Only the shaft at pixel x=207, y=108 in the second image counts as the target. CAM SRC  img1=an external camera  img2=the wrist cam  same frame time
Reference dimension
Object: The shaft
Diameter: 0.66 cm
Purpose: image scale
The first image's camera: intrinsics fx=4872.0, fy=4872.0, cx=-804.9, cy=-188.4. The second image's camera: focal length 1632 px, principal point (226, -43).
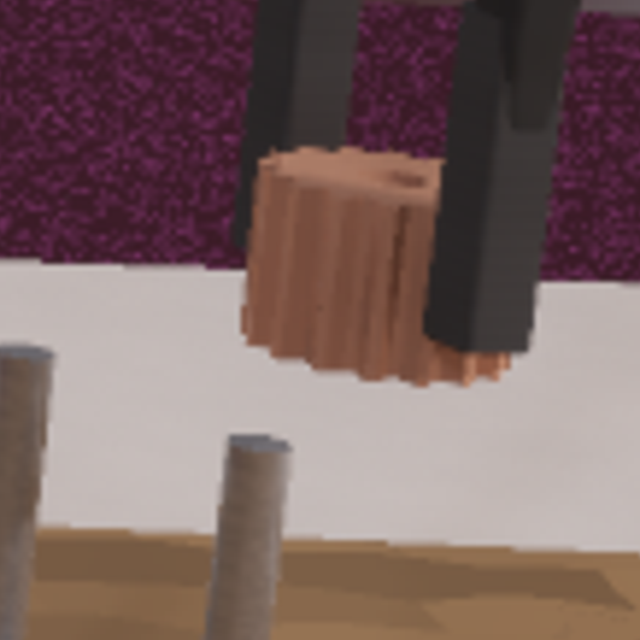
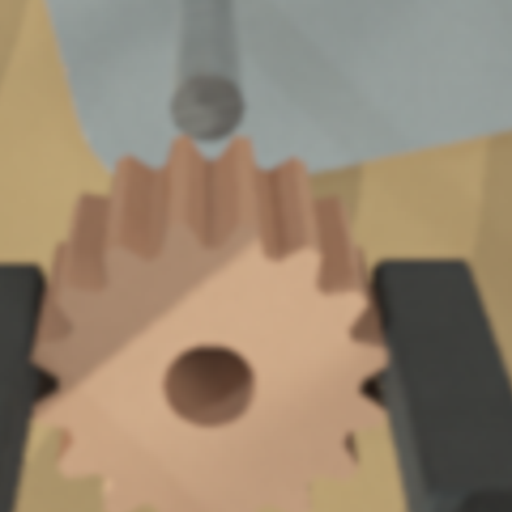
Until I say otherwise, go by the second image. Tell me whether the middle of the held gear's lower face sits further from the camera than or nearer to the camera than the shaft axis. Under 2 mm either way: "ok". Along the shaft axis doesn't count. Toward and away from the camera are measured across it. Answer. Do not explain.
Further
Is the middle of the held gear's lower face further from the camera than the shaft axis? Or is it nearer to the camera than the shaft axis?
Further
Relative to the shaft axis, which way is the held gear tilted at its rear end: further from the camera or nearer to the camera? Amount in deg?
0.0°
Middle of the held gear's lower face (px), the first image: (373, 349)
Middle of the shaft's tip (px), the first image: (259, 443)
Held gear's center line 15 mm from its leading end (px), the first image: (390, 205)
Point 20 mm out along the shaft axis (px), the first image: (282, 250)
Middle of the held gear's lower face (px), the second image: (209, 279)
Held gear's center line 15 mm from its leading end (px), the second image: (209, 367)
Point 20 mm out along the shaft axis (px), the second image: (208, 197)
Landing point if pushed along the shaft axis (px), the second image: (208, 233)
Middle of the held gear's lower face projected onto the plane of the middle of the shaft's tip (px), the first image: (362, 439)
